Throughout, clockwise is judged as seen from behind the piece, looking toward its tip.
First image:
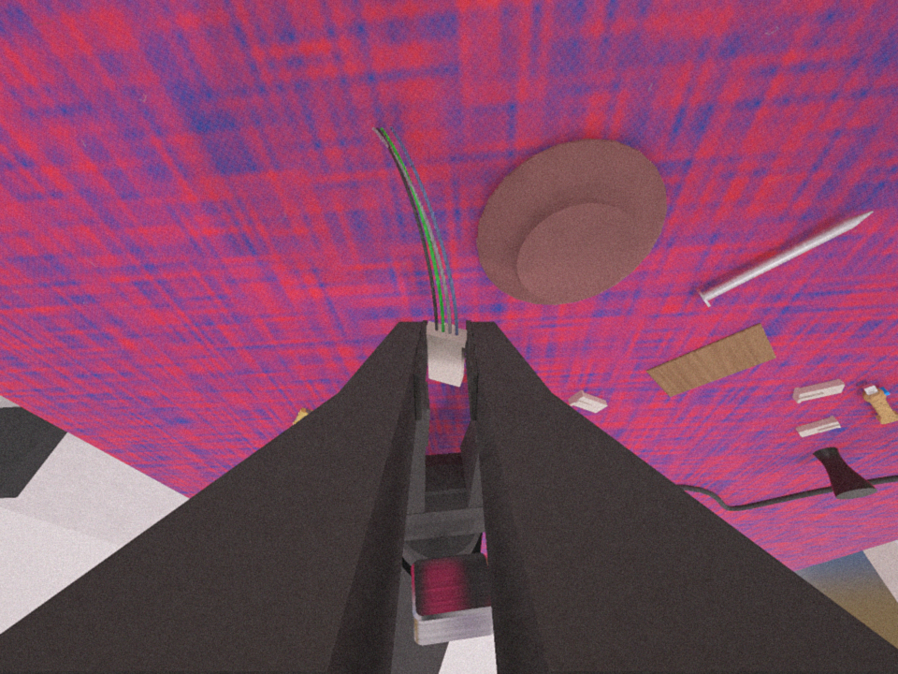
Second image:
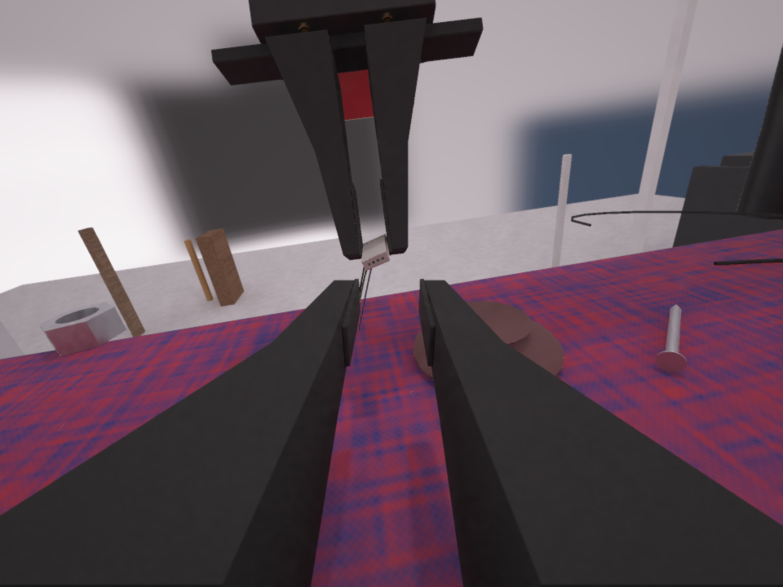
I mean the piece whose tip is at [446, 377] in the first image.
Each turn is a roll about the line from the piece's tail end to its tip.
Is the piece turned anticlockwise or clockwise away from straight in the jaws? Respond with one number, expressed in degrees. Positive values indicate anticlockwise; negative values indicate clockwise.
-17

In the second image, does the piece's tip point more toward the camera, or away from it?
toward
